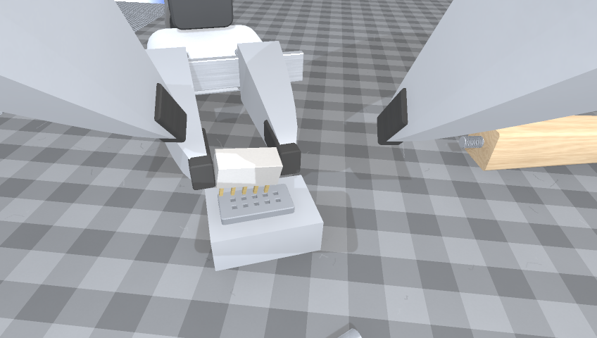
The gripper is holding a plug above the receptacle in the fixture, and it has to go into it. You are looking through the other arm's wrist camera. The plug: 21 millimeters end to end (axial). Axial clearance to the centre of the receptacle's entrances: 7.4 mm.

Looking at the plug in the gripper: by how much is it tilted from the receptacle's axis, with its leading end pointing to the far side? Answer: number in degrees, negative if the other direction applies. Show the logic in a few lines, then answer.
Leading end at (242, 188)
20 mm back along its center line: (249, 158)
If it were straight, that would be at (239, 151)
The difference has a component of 5.6 px to the near side
At about 1.36 px/mm, that's 5.6 / 1.36 = 4.1 mm
Its back end leans asin(4.1 / 20) = 12° that way, so its leading end points to the far side
So: 12
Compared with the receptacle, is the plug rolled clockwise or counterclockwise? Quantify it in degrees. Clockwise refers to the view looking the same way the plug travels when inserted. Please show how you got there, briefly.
Across its leading end, its midline runs from (218, 190) to (265, 186)
Matched to the receptacle, that would run from (218, 189) to (266, 187)
So it's rolled about 2° counterclockwise
So: Counterclockwise, 2 deg
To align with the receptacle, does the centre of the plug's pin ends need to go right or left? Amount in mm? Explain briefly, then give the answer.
Leading end at (242, 188), receptacle at (255, 199)
Gap along the axis ≈ 7.4 mm
Pushed straight in, it lands at (243, 200)
Its miss has a component of 11.9 px left
Scale that way ≈ 2.17 px/mm
Offset = 11.9 / 2.17 = 5.5 mm
So: Right, 5.5 mm
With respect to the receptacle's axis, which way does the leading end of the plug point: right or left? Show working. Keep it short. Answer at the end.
Leading end at (242, 188)
20 mm back along its center line: (249, 158)
If it were straight, that would be at (239, 151)
The difference has a component of 8.8 px right
At about 2.44 px/mm, that's 8.8 / 2.44 = 3.6 mm
Its back end leans asin(3.6 / 20) = 10° that way, so its leading end points left
So: Left
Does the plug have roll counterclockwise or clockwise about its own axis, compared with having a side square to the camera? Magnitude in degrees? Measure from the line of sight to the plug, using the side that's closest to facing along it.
Counterclockwise, 20 deg
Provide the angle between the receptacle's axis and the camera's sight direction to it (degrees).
48 deg
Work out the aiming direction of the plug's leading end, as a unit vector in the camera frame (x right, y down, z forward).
[-0.24, 0.66, 0.71]
